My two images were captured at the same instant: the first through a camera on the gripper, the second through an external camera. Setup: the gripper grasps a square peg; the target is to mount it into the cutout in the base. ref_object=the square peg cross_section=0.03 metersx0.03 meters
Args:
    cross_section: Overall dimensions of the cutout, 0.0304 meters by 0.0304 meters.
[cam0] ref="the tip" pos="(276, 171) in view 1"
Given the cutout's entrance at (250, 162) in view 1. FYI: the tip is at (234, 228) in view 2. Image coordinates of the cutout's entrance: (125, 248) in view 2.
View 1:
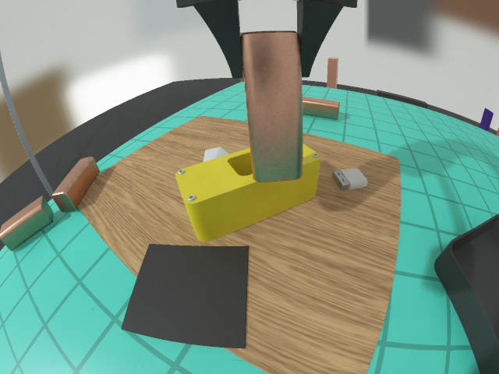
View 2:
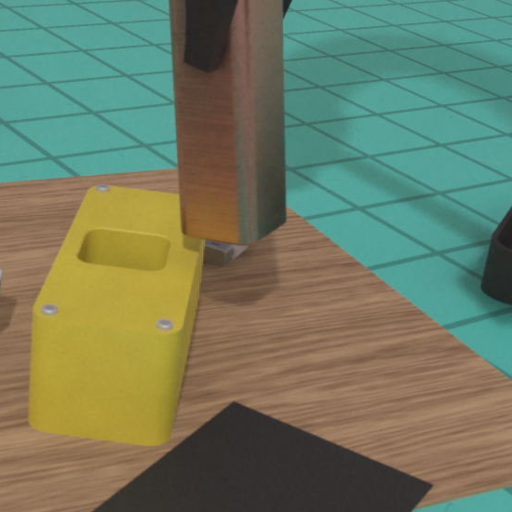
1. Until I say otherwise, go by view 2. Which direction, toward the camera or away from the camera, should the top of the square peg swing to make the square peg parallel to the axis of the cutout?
Toward

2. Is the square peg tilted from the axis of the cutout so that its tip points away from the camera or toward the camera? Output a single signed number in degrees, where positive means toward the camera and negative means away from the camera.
+4
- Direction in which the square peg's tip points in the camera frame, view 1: [0.08, 0.87, 0.49]

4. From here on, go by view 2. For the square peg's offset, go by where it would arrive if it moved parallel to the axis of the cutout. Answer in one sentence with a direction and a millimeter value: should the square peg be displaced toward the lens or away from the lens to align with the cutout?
It should be displaced 1.4 mm away from the lens.

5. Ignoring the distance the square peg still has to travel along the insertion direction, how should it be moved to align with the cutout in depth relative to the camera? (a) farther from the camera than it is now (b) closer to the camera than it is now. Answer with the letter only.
a
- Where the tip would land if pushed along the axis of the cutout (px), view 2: (230, 260)
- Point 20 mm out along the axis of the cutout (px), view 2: (129, 195)

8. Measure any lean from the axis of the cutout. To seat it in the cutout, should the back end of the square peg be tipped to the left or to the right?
right

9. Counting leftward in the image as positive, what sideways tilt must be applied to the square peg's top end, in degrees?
-8°
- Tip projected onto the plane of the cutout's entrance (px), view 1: (276, 186)
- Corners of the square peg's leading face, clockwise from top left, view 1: (254, 164), (293, 161), (301, 179), (255, 182)
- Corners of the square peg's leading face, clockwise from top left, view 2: (179, 235), (219, 211), (287, 221), (249, 247)
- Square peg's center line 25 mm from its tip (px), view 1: (274, 133)
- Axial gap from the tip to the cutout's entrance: 12.4 mm

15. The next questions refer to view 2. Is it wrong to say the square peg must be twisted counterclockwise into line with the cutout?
No

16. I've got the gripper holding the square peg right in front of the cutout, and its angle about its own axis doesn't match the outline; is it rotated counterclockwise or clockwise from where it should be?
It's rotated 26° clockwise from where it should be.
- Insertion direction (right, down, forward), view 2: [-0.10, 0.89, 0.44]
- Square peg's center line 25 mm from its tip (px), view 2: (231, 159)
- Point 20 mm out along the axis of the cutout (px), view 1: (248, 139)
